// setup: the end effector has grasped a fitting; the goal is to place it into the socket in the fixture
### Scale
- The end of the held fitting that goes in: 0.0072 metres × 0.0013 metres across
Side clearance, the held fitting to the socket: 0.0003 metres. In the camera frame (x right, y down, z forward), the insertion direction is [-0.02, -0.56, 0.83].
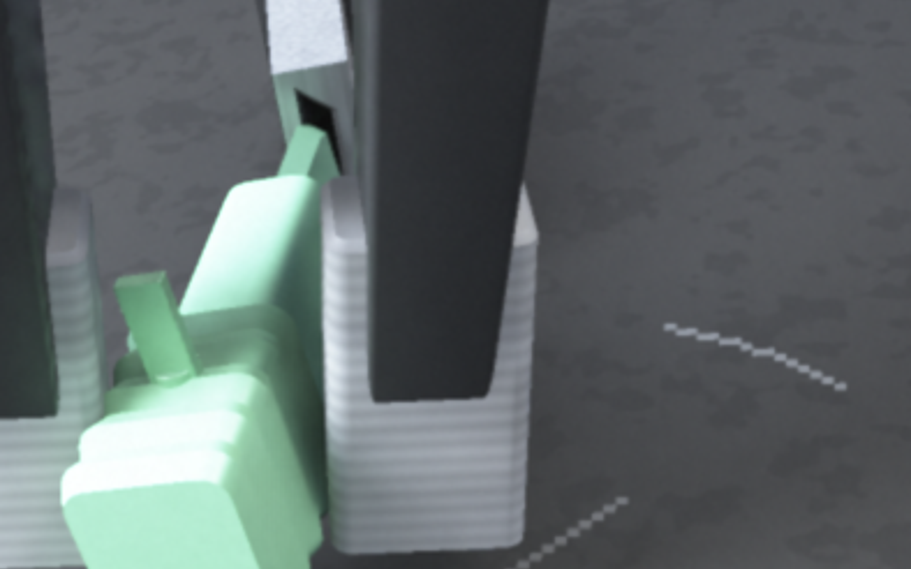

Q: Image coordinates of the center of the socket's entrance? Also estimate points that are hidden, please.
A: (325, 148)

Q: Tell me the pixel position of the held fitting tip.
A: (326, 156)

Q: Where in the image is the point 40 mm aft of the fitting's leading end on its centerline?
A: (188, 536)

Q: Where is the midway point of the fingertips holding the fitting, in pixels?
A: (223, 522)

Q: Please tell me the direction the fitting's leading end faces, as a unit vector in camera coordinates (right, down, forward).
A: [0.22, -0.58, 0.78]

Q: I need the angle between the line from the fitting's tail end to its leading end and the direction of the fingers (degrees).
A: 91.9 degrees

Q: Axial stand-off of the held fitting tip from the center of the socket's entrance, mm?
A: 1.0 mm

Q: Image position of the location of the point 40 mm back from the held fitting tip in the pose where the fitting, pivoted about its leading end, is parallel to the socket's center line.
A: (367, 522)

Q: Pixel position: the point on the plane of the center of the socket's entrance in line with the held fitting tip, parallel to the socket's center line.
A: (325, 149)

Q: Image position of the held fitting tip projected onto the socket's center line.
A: (325, 155)

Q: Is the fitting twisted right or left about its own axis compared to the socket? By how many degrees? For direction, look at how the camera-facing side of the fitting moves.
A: Left, 6.6 degrees

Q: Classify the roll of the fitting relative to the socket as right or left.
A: Left

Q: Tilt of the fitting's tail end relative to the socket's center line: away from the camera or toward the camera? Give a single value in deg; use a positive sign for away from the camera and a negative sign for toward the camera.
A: +0.9

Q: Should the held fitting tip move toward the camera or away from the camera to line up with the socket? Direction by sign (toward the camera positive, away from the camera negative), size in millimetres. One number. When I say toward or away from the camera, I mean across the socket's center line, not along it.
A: +0.1
